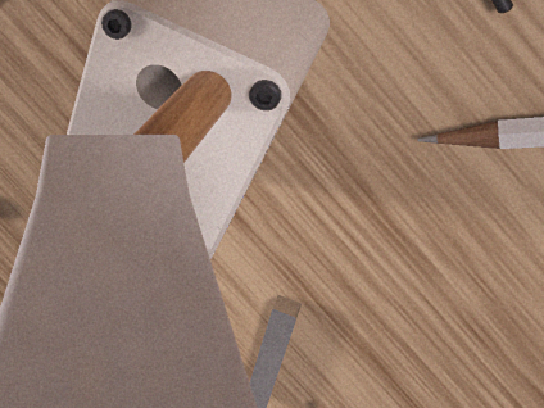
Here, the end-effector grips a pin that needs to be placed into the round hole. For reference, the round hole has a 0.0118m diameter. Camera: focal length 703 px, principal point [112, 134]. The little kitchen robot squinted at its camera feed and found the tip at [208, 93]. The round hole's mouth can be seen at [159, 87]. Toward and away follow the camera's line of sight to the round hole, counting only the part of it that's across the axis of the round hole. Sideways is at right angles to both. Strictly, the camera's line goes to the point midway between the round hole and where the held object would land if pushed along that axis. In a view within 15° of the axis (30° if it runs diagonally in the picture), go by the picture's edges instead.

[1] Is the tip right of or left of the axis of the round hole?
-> Right
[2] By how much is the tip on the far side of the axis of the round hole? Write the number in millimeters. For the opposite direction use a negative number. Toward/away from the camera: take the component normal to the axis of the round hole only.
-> -8.5
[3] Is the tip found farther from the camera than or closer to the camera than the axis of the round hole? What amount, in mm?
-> 8.5 mm closer
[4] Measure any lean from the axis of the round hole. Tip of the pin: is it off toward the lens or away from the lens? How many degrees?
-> Away from the lens, 5°
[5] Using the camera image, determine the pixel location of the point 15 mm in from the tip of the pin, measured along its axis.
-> [185, 119]
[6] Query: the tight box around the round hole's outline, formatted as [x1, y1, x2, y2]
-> [136, 64, 182, 110]
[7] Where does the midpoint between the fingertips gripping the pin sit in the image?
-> [112, 188]
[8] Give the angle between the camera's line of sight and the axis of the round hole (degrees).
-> 35
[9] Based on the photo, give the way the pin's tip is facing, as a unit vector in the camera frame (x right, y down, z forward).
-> [0.43, -0.40, 0.81]
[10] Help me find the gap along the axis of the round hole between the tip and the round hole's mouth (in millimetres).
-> 1.8
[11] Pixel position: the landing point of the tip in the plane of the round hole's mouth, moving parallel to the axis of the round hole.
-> [210, 89]
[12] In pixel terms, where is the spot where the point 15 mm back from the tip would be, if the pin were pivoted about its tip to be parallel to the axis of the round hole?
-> [184, 124]
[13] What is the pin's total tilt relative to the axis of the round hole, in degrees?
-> 5
